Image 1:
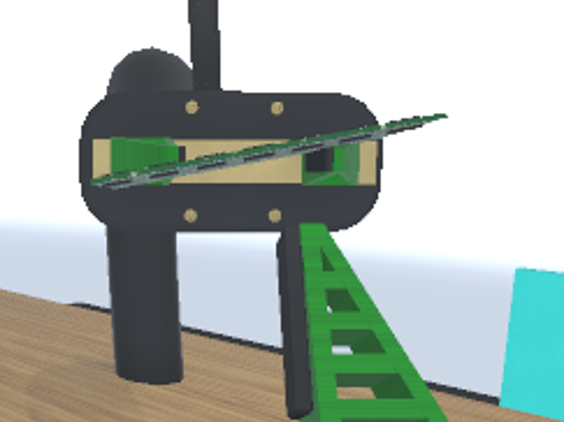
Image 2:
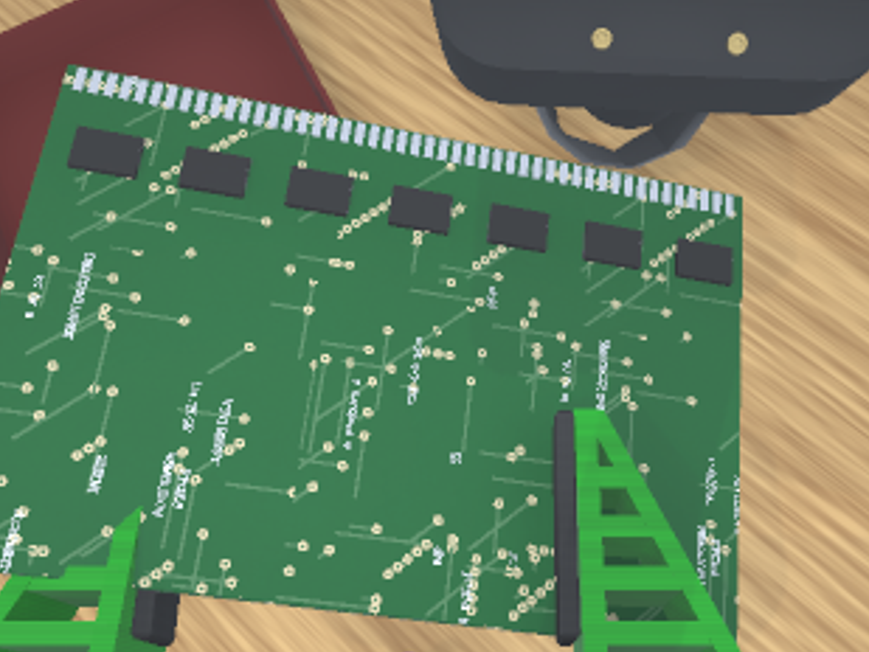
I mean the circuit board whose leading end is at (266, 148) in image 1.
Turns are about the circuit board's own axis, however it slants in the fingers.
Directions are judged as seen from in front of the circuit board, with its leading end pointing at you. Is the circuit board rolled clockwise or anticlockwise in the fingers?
Anticlockwise
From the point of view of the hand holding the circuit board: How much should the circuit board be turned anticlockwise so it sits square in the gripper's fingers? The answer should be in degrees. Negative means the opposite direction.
11
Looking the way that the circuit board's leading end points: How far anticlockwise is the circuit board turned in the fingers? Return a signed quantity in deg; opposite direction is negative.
-11
